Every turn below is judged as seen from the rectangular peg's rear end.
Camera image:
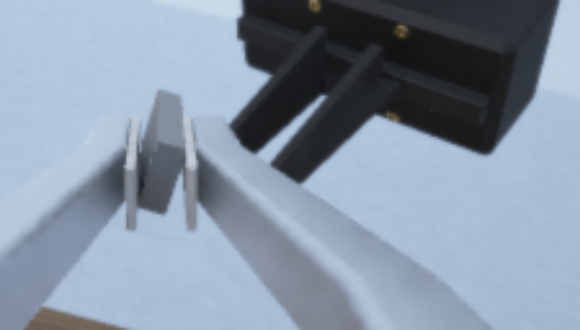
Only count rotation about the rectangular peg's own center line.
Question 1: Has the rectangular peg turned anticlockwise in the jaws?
no

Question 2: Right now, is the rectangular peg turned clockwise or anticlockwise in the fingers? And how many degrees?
clockwise, 17.2°
